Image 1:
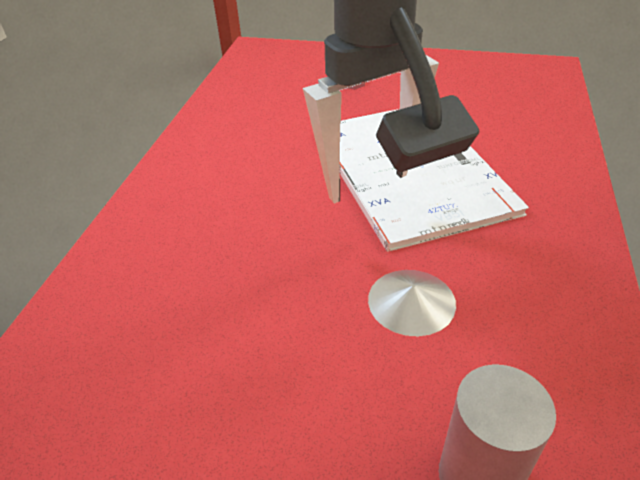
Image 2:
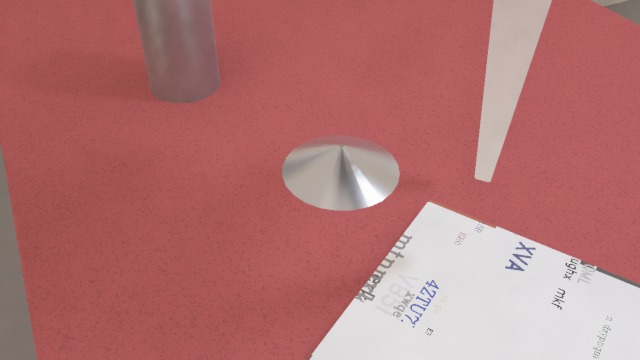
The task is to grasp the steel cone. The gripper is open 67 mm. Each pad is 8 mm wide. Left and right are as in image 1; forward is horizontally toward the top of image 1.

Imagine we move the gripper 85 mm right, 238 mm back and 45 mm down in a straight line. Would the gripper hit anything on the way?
Yes.
